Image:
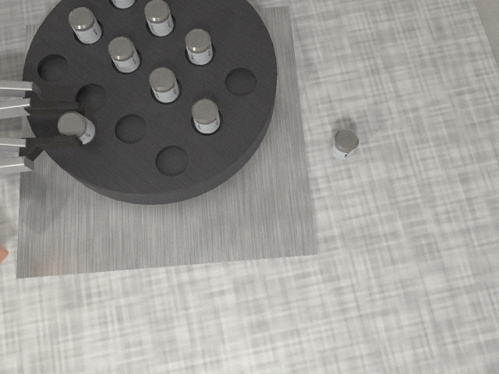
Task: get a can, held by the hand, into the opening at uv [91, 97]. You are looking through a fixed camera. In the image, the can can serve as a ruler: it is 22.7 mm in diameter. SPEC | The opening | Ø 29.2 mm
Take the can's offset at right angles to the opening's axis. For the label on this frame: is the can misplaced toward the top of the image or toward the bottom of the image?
Bottom

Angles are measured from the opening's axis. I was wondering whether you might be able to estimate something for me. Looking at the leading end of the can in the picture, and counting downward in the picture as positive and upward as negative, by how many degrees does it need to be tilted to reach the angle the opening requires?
+10°

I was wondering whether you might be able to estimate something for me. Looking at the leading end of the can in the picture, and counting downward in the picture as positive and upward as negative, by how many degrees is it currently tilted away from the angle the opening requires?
-10°

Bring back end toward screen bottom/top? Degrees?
Toward screen top, 10°
